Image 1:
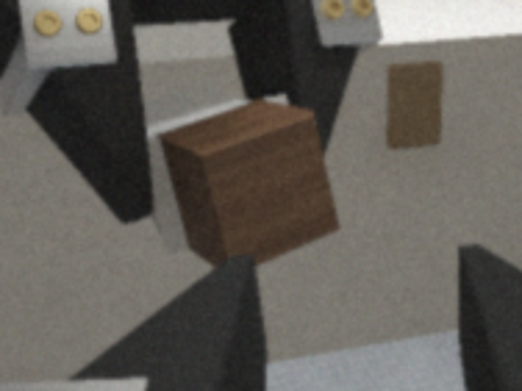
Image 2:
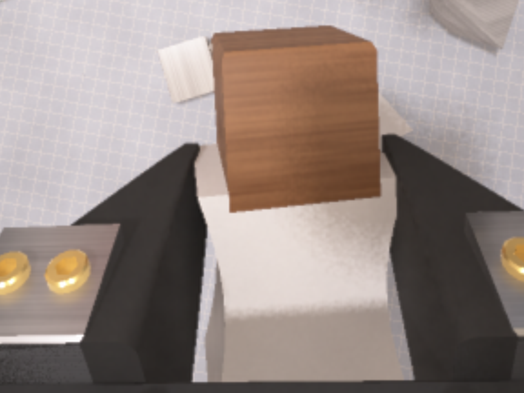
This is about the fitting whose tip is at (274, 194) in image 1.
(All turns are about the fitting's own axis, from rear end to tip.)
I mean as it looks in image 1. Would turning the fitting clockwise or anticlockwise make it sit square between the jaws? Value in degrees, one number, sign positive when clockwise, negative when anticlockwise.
+12
